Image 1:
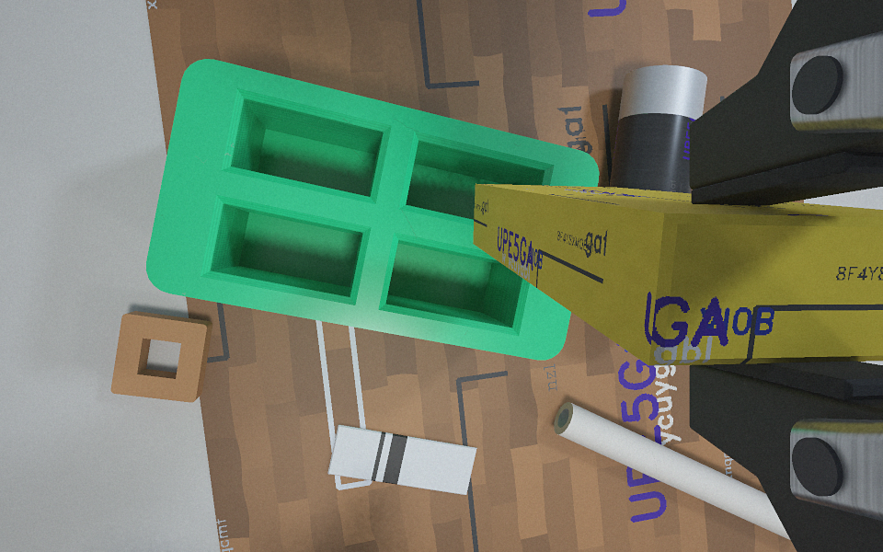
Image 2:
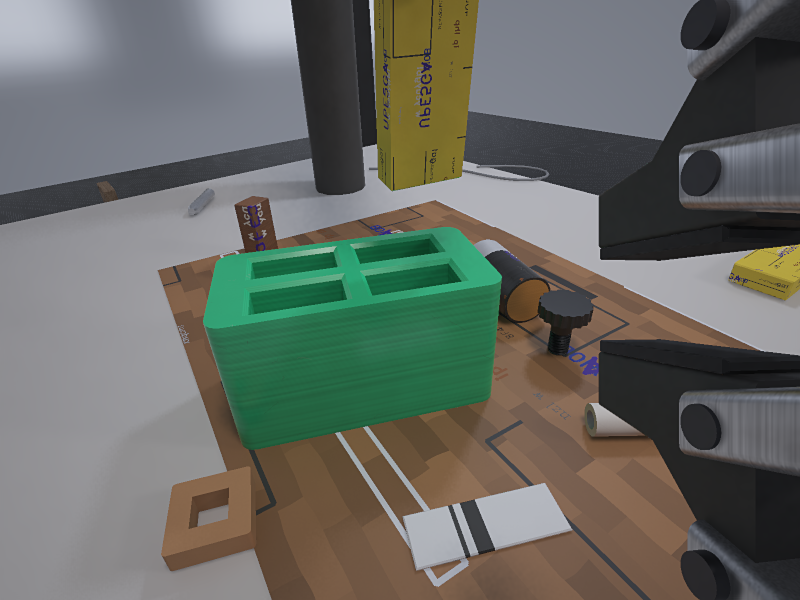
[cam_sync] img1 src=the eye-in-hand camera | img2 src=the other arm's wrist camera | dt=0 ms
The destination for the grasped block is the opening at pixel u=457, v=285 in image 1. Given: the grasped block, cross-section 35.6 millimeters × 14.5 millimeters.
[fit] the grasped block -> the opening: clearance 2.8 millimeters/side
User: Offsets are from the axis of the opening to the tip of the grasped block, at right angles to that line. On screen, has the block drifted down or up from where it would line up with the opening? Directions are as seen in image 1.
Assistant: Up
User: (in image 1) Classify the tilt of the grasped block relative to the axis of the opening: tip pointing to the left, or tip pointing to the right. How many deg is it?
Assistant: Right, 1 deg
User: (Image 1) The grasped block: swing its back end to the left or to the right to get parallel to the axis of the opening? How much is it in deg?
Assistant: Right, 1 deg
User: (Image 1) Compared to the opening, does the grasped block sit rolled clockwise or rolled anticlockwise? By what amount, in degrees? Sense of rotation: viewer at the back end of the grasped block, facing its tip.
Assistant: Anticlockwise, 11 deg
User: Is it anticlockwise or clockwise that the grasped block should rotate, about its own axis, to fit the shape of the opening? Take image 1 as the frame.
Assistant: Clockwise
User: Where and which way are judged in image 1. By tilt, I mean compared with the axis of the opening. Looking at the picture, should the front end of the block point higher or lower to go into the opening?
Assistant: lower
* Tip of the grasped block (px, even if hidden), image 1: [543, 214]
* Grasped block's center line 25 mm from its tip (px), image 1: [582, 225]
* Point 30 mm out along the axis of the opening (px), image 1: [479, 292]
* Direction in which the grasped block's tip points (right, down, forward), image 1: [-0.14, -0.19, 0.97]
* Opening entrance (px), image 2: [412, 275]
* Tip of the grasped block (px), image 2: [419, 178]
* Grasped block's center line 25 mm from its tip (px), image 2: [422, 123]
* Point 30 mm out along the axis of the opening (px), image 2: [411, 213]
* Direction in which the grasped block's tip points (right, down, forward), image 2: [-0.01, 0.77, 0.63]
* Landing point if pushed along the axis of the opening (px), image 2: [420, 252]
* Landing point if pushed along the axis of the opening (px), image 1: [504, 221]
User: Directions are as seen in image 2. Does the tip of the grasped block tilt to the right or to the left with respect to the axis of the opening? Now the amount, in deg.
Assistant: Left, 3 deg
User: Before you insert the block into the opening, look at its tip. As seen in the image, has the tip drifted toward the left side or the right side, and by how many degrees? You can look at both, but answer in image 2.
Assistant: The left side, 3 degrees
